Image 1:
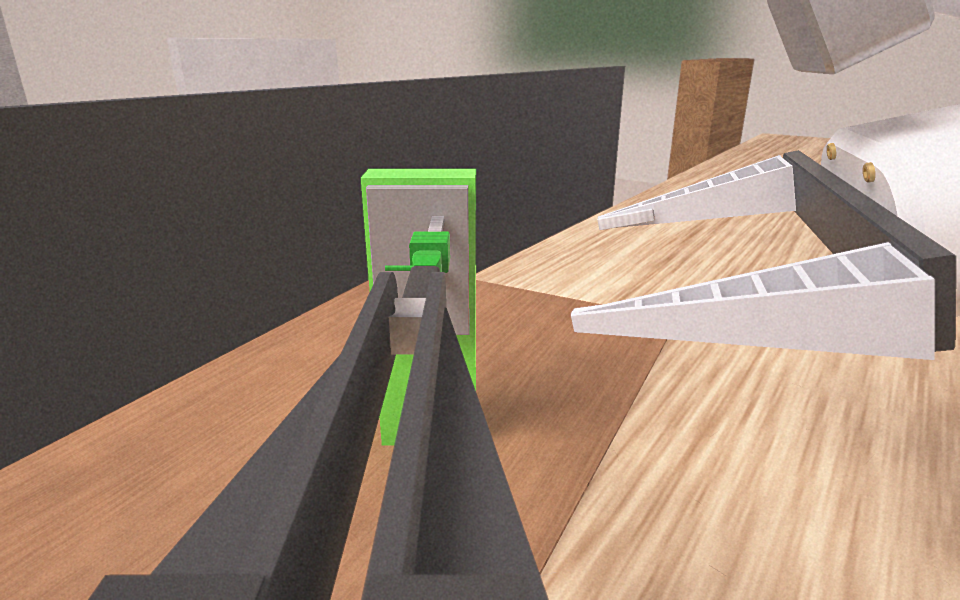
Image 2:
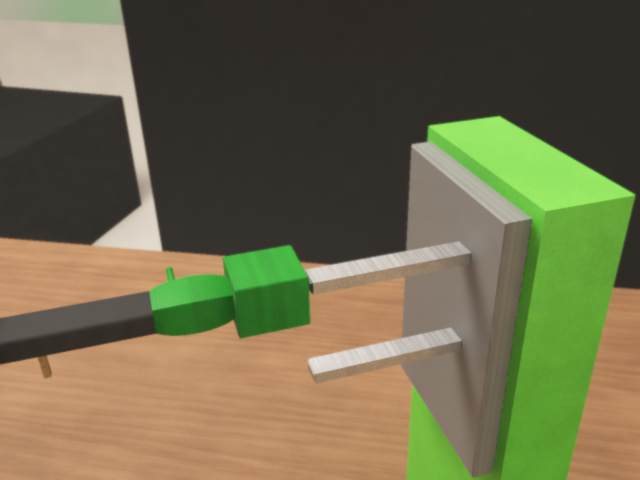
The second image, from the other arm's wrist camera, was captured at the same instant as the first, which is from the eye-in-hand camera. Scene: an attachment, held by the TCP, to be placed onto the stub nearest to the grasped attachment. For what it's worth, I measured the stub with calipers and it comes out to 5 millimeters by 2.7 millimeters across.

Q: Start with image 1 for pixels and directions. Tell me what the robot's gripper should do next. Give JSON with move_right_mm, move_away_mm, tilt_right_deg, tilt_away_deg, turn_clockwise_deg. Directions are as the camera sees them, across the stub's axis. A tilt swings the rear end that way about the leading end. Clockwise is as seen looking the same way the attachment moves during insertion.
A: {"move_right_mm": 0.0, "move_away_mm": 0.0, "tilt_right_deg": 0, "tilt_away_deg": 0, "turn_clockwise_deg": 0}

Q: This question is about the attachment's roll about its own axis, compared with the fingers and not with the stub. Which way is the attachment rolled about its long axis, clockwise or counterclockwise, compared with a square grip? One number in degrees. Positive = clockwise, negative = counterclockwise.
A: 0

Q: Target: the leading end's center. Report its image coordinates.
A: (431, 245)

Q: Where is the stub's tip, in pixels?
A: (432, 244)

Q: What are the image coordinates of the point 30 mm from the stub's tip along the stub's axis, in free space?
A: (425, 273)

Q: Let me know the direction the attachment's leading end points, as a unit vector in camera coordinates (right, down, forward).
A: [0.00, -0.39, 0.92]

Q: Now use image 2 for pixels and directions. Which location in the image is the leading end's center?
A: (300, 283)

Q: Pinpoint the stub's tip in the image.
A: (307, 282)

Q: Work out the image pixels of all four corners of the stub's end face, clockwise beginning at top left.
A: (304, 273), (310, 284), (310, 292), (304, 280)

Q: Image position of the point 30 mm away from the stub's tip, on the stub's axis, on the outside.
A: (149, 312)

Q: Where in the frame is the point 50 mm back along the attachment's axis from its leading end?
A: (23, 336)

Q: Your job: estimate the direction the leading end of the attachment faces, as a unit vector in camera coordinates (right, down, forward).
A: [0.95, -0.17, 0.25]

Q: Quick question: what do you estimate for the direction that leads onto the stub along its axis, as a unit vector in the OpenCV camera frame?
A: [0.95, -0.17, 0.25]

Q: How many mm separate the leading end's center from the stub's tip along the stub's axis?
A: 1.4 mm

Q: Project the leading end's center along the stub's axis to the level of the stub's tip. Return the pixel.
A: (307, 282)

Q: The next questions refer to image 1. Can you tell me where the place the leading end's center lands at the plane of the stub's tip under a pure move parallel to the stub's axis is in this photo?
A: (432, 244)

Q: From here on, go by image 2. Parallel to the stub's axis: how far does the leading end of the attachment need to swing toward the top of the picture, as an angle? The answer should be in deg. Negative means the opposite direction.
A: 0
